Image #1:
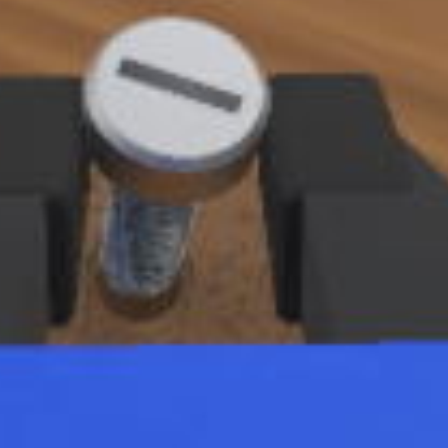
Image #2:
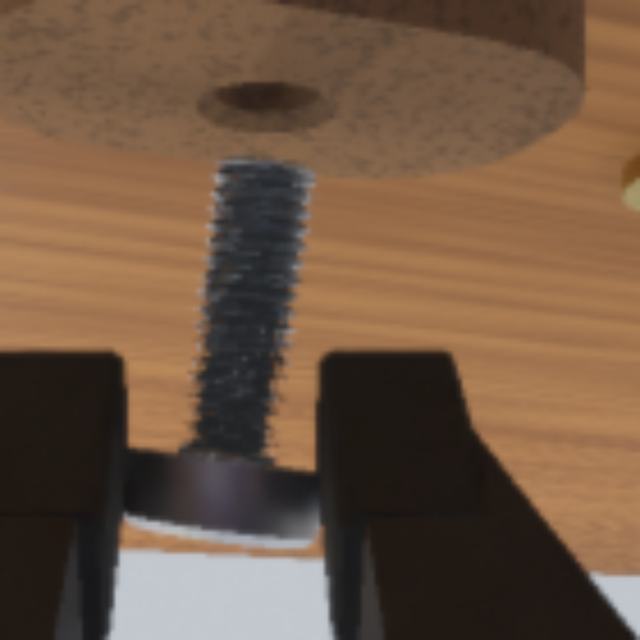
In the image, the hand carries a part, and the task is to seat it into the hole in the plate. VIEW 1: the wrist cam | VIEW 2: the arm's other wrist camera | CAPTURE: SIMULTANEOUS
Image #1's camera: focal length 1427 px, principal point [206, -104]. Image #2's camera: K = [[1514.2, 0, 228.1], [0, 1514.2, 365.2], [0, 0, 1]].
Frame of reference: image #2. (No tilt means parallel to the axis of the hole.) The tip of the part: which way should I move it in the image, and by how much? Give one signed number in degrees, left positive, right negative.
7°
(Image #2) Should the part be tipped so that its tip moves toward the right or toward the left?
Its tip should move toward the left.
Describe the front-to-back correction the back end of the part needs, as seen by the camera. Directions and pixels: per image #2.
Leaning toward the camera
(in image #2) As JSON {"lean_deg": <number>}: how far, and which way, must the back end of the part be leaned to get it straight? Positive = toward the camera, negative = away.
{"lean_deg": 9}
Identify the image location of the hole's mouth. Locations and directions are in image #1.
[139, 276]
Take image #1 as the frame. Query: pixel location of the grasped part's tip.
[139, 260]
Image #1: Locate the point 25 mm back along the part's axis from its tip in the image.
[174, 109]
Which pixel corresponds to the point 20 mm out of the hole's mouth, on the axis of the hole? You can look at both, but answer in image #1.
[140, 195]
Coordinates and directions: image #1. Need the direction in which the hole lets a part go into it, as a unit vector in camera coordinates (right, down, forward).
[-0.04, 0.57, 0.82]
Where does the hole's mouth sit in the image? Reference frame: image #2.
[266, 108]
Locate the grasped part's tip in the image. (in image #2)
[266, 166]
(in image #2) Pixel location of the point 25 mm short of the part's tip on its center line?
[222, 490]
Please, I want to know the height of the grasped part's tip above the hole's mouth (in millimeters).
4.7 mm
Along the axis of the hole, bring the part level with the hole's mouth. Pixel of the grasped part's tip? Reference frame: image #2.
[267, 108]
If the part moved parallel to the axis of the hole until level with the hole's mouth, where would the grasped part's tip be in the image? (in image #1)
[139, 277]
